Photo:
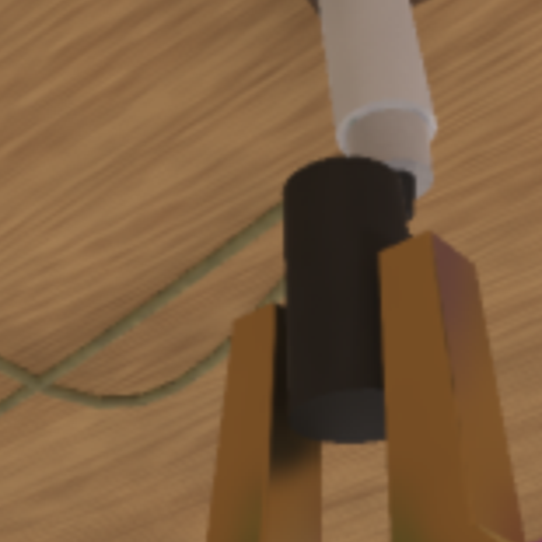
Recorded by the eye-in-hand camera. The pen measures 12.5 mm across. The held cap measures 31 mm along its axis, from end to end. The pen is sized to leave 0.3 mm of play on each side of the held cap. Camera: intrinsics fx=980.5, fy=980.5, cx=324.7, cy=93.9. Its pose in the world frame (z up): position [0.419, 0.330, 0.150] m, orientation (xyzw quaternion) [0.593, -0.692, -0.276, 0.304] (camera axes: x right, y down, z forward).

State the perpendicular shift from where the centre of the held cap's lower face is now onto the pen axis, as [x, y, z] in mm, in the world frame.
[-11.4, -7.5, 0.0]
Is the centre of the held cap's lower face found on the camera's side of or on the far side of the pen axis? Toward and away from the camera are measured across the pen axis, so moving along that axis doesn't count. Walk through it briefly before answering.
Leading end at (342, 189), pen at (401, 216)
Gap along the axis ≈ 2.2 mm
Pushed straight on, it lands at (340, 176)
Its miss has a component of 48.3 px towards the camera
Scale that way ≈ 4.2 px/mm
Offset = 48.3 / 4.2 = 11.5 mm
So: camera's side
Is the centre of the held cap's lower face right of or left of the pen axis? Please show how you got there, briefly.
Leading end at (342, 189), pen at (401, 216)
Gap along the axis ≈ 2.2 mm
Pushed straight on, it lands at (340, 176)
Its miss has a component of 53.4 px left
Scale that way ≈ 7.25 px/mm
Offset = 53.4 / 7.25 = 7.4 mm
So: left
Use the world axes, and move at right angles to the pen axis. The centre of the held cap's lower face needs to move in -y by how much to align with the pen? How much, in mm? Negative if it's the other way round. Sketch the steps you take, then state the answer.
Move right ≈ 7.4 mm, along [0.01, -1.00, 0.00]
Move away from the camera ≈ 11.5 mm, along [-1.00, -0.01, 0.00]
y: 7.4 × -1.0 + 11.5 × -0.01 = -7.5 mm
So: +7.5
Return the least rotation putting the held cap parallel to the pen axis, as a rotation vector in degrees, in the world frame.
[3, 2, 0]
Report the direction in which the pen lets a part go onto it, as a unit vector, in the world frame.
[0.00, 0.00, -1.00]
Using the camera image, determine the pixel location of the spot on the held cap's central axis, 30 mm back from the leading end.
(359, 411)
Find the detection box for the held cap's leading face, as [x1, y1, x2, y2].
[282, 154, 402, 221]
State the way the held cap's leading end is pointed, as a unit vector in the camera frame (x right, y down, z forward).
[-0.05, -0.77, 0.64]
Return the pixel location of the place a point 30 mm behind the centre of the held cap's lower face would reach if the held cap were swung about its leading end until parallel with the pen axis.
(370, 406)
